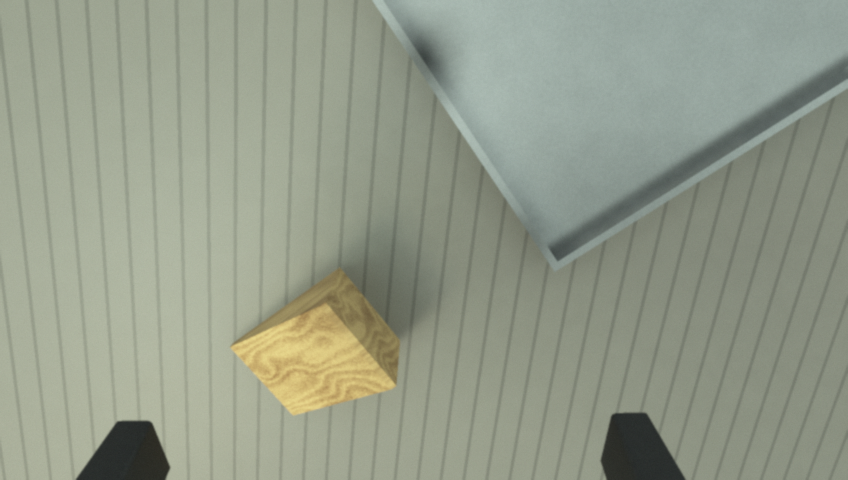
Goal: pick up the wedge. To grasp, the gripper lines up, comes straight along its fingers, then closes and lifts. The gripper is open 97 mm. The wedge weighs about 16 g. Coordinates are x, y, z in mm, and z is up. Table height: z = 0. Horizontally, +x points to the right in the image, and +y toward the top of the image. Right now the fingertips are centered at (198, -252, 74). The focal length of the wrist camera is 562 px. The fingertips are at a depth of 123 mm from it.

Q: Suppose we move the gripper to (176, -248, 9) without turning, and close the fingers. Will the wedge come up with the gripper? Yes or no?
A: No

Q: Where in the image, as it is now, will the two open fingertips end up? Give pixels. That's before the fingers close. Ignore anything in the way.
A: (181, 305) and (477, 300)

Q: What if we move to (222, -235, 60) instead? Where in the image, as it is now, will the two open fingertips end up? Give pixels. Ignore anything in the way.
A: (281, 347) and (697, 340)

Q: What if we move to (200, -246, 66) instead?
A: (184, 399) and (607, 392)

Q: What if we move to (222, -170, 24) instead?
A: (295, 56) and (667, 49)

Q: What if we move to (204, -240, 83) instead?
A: (164, 423) and (654, 415)

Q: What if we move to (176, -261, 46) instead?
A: (131, 407) and (488, 402)
